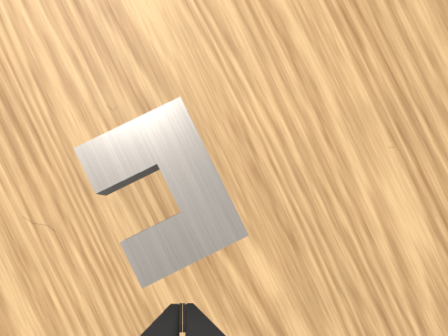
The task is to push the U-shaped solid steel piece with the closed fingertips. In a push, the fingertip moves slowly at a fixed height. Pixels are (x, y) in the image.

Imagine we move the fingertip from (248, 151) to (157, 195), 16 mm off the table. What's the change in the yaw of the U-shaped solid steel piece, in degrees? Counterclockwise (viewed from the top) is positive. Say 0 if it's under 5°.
0
